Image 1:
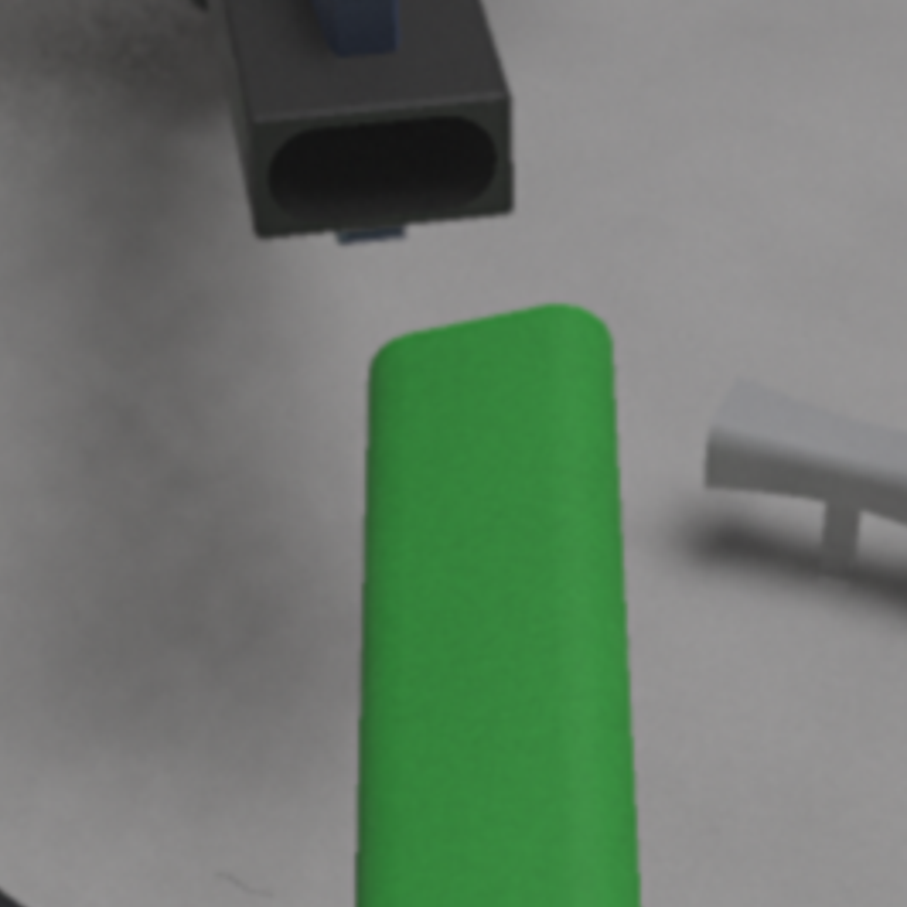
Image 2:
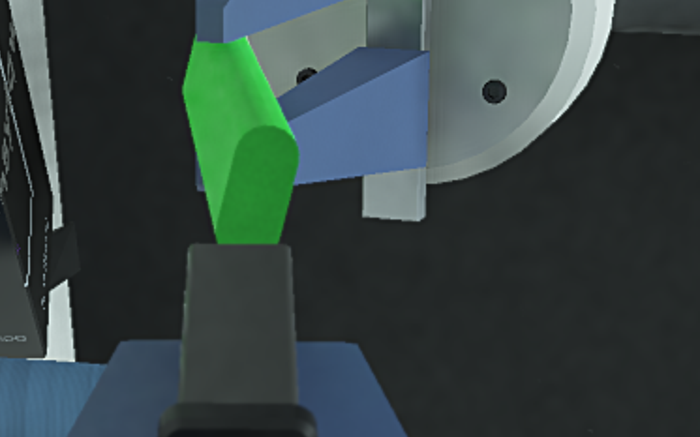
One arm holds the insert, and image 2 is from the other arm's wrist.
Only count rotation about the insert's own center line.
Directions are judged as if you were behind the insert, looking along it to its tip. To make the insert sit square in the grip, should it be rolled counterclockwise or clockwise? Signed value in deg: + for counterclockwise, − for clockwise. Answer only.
-14
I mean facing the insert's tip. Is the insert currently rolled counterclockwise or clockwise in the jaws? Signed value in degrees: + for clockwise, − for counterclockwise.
14
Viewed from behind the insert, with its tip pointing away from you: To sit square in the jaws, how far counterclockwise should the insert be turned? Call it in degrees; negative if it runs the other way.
-14
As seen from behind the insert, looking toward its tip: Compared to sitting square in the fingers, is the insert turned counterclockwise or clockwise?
Counterclockwise
